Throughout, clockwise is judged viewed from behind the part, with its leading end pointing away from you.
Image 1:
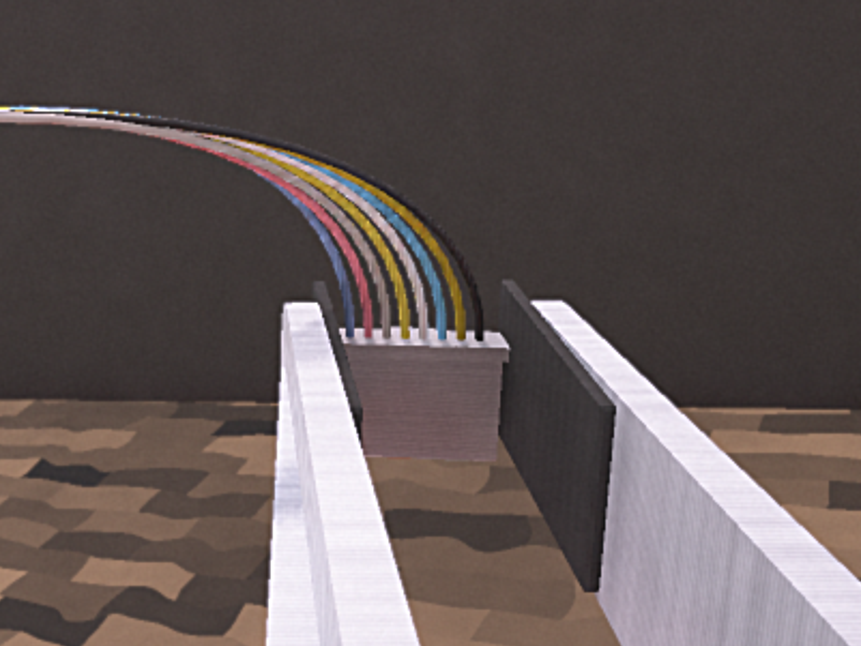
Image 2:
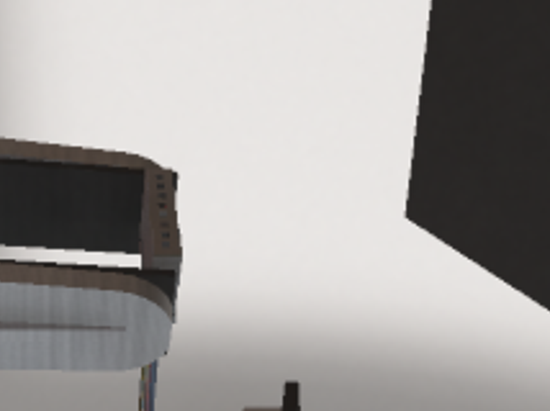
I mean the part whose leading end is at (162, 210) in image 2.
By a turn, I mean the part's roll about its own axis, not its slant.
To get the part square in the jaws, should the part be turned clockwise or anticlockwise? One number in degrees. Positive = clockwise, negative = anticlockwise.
-5.0
